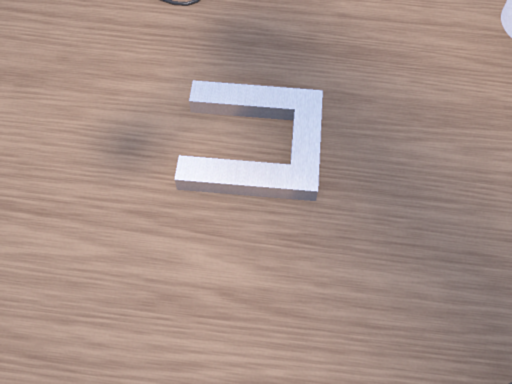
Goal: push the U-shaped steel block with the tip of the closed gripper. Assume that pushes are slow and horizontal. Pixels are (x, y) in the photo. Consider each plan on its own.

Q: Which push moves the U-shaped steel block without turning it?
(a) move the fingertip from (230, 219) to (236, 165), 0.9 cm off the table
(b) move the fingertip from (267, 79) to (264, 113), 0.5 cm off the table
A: (b)

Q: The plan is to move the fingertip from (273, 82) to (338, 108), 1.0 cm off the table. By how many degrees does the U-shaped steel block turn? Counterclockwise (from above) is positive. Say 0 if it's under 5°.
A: -12

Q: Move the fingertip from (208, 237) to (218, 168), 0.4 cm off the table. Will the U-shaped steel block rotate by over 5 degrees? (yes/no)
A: yes

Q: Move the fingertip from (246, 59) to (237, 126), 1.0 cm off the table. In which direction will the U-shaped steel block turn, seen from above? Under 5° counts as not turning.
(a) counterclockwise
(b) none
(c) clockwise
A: a

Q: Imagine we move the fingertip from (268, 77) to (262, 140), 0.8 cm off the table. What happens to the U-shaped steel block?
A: It slides along with almost no turn.

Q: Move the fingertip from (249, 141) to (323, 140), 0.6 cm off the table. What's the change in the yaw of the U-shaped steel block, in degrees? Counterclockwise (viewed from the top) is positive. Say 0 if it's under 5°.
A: 0

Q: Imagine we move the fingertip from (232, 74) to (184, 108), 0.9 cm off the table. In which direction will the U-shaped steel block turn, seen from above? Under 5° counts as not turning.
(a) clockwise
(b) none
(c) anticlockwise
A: c

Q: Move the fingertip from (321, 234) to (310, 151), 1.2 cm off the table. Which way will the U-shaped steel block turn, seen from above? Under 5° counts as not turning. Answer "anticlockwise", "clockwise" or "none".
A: anticlockwise

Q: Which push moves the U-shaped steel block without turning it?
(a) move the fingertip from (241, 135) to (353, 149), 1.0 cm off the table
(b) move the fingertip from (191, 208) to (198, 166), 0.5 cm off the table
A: (a)

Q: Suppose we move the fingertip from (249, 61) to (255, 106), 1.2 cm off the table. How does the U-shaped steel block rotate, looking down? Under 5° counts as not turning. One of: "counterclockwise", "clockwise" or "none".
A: none
